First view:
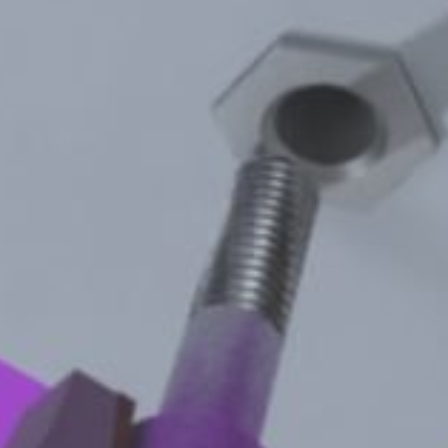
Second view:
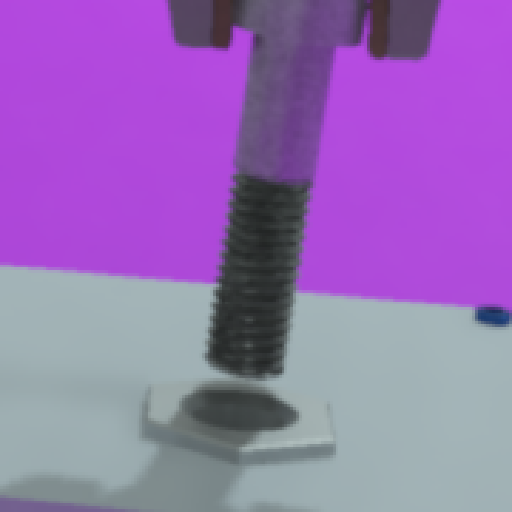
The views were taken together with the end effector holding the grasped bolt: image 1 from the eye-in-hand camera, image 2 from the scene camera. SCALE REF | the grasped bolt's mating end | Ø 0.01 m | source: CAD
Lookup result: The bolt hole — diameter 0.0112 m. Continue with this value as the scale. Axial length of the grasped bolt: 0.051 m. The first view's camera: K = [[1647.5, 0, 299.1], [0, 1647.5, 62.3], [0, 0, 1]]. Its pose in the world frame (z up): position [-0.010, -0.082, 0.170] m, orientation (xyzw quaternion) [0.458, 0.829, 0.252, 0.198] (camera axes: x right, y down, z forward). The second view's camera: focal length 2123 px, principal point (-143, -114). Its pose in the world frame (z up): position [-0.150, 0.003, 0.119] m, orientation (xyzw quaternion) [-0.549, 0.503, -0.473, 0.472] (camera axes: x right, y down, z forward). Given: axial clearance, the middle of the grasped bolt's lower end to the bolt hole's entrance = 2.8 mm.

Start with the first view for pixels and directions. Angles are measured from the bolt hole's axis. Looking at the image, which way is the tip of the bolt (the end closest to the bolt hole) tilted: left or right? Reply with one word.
right

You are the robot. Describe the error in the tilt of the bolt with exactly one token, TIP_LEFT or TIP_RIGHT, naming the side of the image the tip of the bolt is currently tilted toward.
TIP_RIGHT
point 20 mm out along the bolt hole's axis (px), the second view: (249, 243)

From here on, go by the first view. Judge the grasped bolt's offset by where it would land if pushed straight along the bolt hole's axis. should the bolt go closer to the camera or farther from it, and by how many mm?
closer to the camera, 6.3 mm
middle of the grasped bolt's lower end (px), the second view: (243, 366)
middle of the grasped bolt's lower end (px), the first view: (276, 188)
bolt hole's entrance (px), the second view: (238, 409)
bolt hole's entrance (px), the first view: (324, 133)

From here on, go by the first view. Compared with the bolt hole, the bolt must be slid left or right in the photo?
Right

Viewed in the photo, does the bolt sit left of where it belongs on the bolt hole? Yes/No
Yes
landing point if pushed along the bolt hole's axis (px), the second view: (241, 388)
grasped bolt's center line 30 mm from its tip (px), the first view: (220, 384)
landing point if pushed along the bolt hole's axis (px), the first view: (278, 171)
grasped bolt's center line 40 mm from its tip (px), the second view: (294, 42)
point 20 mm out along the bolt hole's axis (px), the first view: (306, 263)

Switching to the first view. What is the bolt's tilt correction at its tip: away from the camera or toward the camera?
The tip needs 3° toward the camera.

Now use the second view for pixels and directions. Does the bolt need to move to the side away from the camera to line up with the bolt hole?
No

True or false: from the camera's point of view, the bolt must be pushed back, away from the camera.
False
